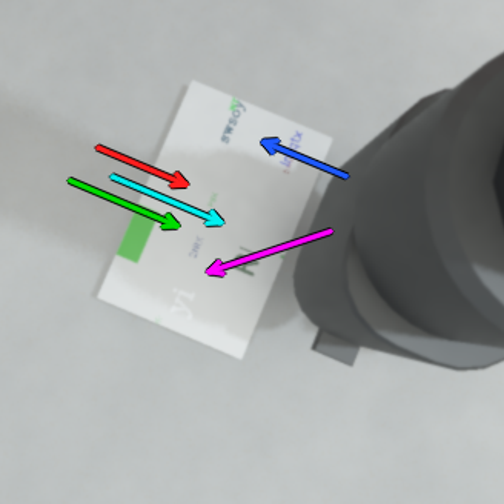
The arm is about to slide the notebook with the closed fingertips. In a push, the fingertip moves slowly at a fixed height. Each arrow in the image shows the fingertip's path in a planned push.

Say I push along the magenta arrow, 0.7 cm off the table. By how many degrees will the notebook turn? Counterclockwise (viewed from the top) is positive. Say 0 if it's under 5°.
-25
